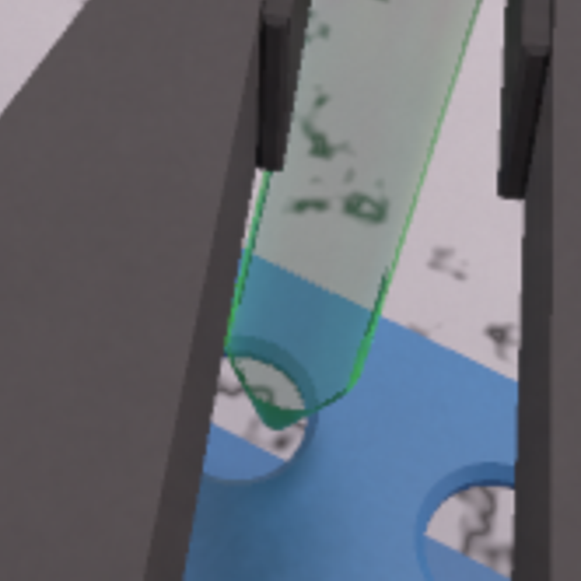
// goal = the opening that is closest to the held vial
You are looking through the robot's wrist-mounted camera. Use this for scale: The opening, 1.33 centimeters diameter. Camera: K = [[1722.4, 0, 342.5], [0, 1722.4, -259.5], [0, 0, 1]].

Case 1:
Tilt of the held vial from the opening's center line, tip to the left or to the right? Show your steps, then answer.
Tip at (276, 414)
50 mm back along its center line: (377, 53)
If it were straight, that would be at (313, 49)
The difference has a component of 63.4 px to the right
At about 13.15 px/mm, that's 63.4 / 13.15 = 4.8 mm
Its tail end leans asin(4.8 / 50) = 6° that way, so its tip points to the left
Answer: left
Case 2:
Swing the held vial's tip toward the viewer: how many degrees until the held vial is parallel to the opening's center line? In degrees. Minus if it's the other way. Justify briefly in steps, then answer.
If it were straight, the held vial would be seen about 31° from end-on
It's seen about 32° from end-on
Its tail end leans 32 - 31 = 1° away from the viewer, so its tip points toward the viewer
Answer: -1
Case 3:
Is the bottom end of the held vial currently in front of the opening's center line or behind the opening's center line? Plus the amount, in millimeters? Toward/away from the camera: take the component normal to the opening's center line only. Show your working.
Tip at (276, 414), opening at (237, 407)
Gap along the axis ≈ 1.6 mm
Pushed straight in, it lands at (275, 424)
Its miss has a component of 13.8 px toward the viewer
Scale that way ≈ 9.74 px/mm
Offset = 13.8 / 9.74 = 1.4 mm
Answer: in front, 1.4 mm
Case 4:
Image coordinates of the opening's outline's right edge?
(307, 413)
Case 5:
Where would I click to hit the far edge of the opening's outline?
(243, 345)
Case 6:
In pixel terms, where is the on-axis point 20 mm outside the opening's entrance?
(247, 279)
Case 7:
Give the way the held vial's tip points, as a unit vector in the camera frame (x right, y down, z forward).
[-0.18, 0.78, 0.60]
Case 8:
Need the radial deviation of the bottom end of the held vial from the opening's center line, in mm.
4.0 mm
